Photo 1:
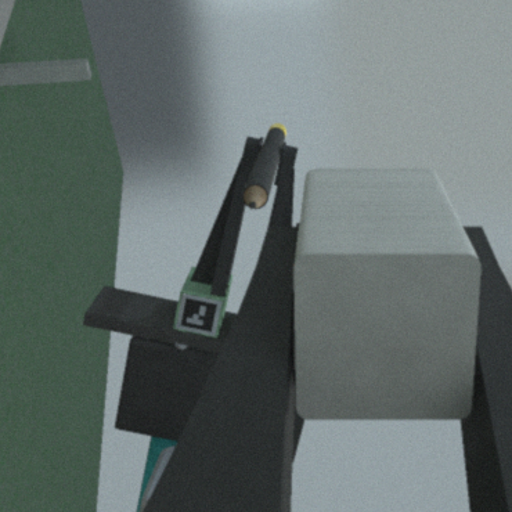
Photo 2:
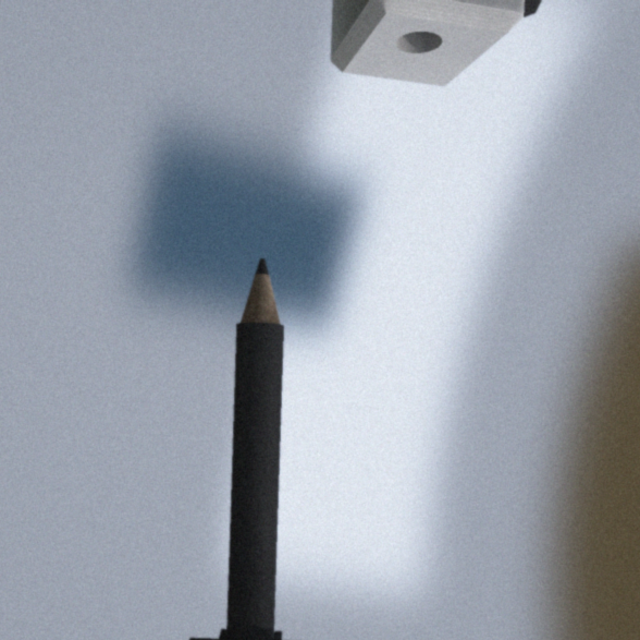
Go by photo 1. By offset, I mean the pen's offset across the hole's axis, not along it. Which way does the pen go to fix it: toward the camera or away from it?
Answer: Toward the camera, 10.5 mm.

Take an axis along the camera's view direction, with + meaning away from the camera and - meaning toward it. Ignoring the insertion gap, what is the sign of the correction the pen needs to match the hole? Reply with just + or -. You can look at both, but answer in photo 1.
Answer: -

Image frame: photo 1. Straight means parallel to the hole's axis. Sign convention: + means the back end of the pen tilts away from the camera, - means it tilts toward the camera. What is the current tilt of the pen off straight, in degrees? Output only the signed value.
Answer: +3

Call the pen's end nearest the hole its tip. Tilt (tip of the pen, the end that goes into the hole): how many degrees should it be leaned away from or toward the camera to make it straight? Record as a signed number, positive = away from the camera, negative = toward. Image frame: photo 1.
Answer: 3°

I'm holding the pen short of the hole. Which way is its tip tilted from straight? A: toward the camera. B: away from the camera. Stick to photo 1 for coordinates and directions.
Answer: A

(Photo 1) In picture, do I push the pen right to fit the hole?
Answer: Yes

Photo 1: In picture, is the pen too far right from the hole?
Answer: No
